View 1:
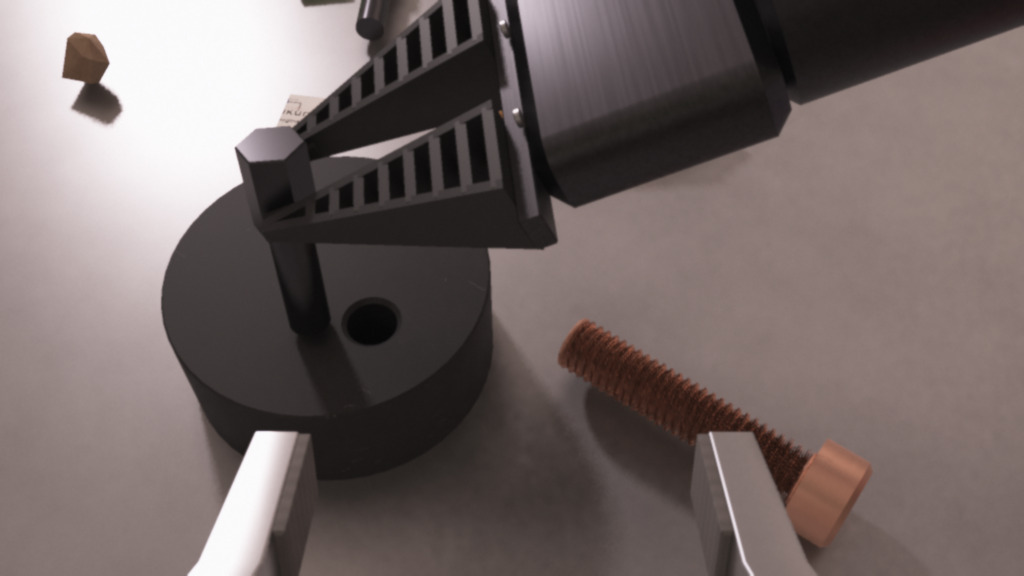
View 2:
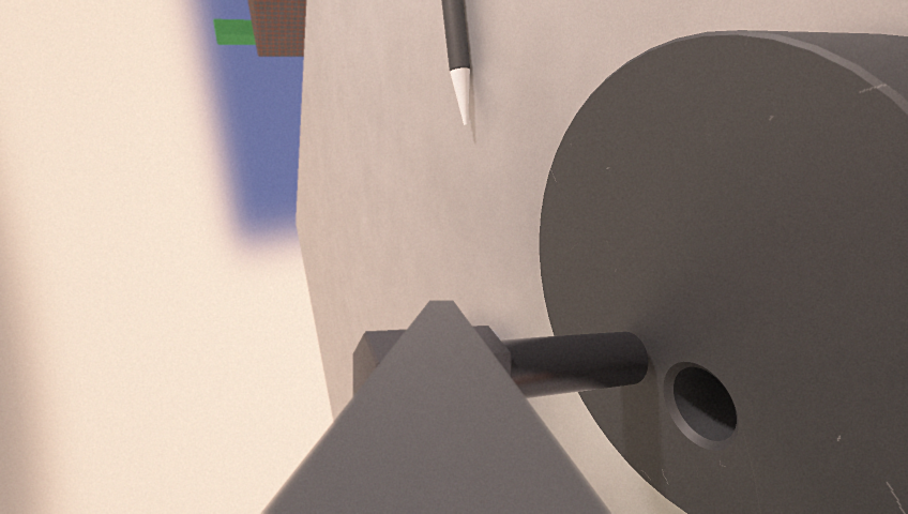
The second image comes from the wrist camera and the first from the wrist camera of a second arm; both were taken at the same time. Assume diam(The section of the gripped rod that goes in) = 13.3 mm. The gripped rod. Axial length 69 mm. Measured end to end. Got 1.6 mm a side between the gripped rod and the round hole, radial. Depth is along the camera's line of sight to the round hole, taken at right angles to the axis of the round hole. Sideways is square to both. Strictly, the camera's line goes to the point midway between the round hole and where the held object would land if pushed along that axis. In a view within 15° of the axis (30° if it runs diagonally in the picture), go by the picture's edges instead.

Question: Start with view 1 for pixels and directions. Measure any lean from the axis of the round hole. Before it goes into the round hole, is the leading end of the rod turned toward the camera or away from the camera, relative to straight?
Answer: toward

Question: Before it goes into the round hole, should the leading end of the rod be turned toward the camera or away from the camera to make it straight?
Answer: away

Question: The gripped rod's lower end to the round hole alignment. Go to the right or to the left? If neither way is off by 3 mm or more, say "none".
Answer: Right

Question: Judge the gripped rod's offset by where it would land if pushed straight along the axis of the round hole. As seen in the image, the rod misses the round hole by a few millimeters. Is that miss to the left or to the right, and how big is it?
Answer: To the left, 19 mm
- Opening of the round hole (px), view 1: [371, 321]
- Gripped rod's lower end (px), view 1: [310, 320]
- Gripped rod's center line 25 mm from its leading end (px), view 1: [296, 262]
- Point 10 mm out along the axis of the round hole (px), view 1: [367, 303]
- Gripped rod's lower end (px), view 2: [627, 357]
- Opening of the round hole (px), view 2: [697, 405]
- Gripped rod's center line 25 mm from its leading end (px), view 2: [547, 365]
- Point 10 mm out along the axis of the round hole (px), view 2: [663, 417]
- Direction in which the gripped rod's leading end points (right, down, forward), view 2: [0.90, 0.02, 0.44]
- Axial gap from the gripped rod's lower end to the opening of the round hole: 3 mm
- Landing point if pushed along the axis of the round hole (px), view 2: [636, 355]
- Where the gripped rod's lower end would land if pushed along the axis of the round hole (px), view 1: [311, 326]
